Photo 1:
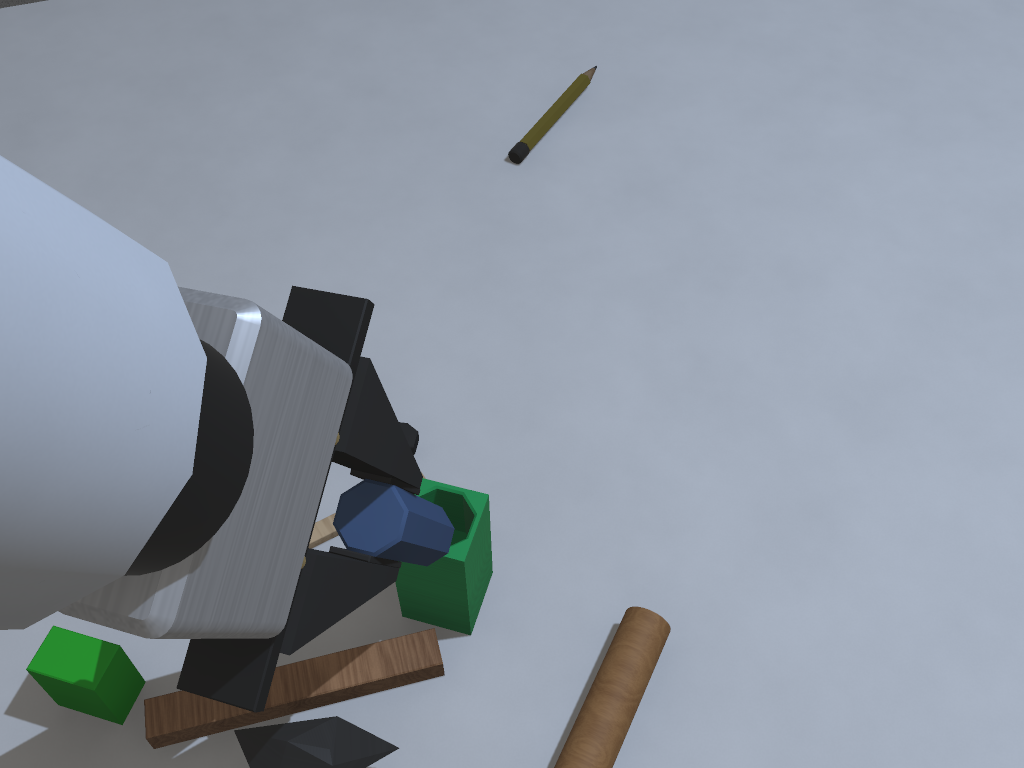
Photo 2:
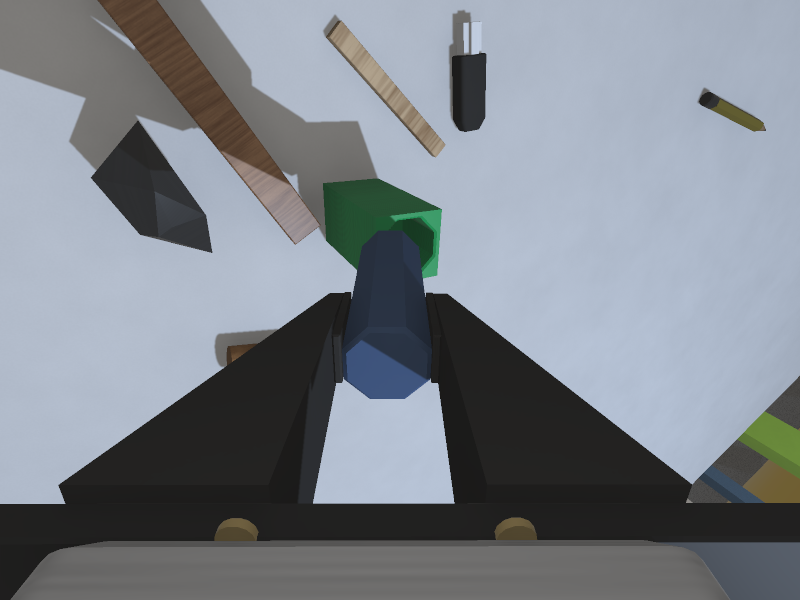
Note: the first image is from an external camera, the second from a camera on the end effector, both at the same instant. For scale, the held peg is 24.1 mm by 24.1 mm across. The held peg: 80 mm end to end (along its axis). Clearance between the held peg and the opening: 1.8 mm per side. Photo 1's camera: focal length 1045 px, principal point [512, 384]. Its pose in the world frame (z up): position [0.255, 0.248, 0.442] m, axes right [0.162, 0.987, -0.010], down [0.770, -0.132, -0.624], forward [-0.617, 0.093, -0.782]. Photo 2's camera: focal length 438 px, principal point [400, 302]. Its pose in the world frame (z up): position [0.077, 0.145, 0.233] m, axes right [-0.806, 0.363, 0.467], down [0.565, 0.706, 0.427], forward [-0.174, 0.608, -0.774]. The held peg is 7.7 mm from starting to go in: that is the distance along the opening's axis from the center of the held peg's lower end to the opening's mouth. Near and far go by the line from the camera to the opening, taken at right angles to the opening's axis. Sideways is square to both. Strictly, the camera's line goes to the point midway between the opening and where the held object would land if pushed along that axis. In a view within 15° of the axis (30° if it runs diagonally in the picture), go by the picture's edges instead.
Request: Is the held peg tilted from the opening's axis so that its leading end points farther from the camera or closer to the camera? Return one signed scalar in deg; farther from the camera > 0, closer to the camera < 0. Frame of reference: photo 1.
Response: 25
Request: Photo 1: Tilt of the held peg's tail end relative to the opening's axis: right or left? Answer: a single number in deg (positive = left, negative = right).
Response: 12
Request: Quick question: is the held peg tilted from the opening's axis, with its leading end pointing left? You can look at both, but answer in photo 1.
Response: no
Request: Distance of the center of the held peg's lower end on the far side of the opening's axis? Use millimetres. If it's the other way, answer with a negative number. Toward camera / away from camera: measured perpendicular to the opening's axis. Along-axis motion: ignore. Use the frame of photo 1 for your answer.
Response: -11
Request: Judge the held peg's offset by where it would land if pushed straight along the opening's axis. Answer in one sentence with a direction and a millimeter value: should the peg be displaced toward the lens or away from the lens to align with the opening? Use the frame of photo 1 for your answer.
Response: It should be displaced 11 mm away from the lens.
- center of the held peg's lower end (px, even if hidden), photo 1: [423, 534]
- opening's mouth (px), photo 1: [438, 517]
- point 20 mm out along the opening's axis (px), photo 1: [435, 491]
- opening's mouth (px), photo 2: [408, 248]
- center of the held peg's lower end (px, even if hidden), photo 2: [390, 256]
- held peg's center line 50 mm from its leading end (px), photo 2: [388, 313]
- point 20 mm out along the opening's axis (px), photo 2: [431, 264]
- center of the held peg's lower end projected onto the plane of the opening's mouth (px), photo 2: [382, 250]
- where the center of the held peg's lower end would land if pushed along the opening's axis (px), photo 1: [425, 543]
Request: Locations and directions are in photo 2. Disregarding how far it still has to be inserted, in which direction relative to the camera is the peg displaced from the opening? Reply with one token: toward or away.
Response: toward
